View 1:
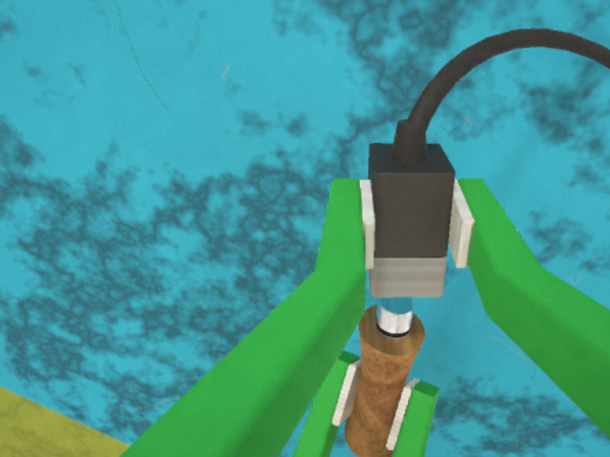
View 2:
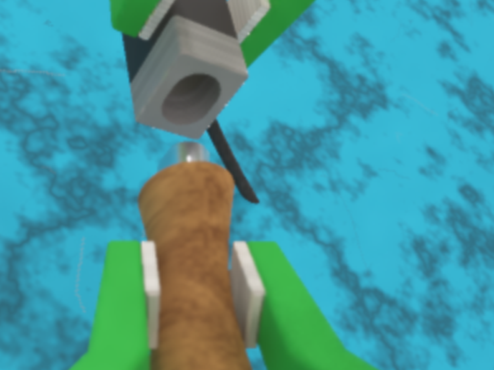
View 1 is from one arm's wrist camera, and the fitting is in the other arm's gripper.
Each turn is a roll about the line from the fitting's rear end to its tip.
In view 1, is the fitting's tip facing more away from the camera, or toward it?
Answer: Toward
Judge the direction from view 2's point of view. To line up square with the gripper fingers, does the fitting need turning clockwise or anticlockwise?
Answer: Anticlockwise
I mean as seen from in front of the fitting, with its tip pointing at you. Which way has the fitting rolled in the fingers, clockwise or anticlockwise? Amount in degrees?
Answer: Anticlockwise, 26°
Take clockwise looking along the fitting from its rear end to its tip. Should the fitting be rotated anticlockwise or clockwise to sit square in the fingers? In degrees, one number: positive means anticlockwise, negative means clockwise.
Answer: 26
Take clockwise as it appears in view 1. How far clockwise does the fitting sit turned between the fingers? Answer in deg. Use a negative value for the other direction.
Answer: -26
